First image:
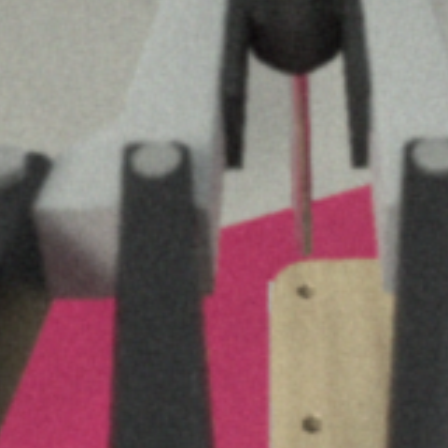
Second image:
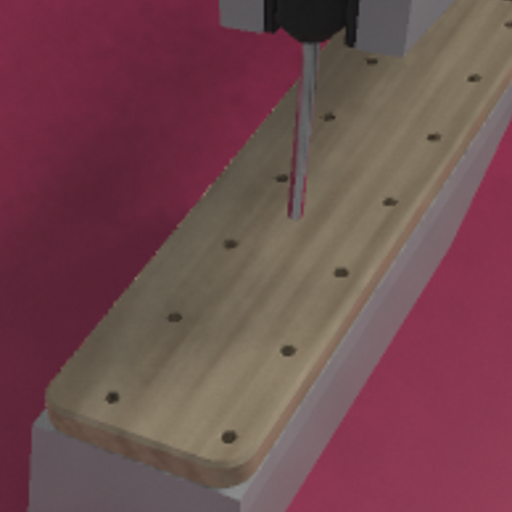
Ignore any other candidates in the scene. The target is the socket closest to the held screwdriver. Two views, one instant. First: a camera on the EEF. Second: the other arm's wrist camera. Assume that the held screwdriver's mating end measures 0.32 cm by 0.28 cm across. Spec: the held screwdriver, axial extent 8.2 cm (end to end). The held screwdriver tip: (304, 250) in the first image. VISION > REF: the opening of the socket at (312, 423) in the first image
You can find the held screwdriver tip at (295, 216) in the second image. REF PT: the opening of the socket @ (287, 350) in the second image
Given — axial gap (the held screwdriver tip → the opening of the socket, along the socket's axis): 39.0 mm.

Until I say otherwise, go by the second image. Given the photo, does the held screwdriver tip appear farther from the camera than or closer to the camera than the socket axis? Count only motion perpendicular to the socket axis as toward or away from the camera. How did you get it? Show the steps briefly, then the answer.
The second image: tip at (295, 216), socket at (287, 350)
The first image: tip at (304, 250), socket at (312, 423)
Let g be the gap along the axis, d the offset away from the second image's camera, and s the offset to the right in the second image
s ≈ -0.2 mm
In the second image it looks 26.5 mm out along the axis: 0.74 g + 0.68 d = 26.5
In the first image it looks 25.0 mm out along the axis: 0.58 g - 0.74 d - 0.34 s = 25.0
Solving: g = 38.8 mm, d = -3.3 mm
So: Closer
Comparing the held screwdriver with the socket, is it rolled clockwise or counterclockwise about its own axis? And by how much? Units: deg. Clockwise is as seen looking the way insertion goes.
Unclear from this view: probably between 26° clockwise and 14° counterclockwise. A closer look or another angle would help.
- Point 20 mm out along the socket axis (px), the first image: (312, 346)
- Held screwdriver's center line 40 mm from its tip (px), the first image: (296, 44)
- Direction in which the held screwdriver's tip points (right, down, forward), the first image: [0.02, 0.84, 0.54]
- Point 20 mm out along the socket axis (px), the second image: (291, 280)
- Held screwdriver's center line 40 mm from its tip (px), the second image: (314, 17)
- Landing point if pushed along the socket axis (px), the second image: (286, 359)
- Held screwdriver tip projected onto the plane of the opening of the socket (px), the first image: (305, 407)
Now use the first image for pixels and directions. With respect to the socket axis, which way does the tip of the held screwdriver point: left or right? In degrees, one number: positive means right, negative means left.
1
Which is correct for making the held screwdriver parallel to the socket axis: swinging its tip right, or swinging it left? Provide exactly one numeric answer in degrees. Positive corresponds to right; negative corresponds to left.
-1
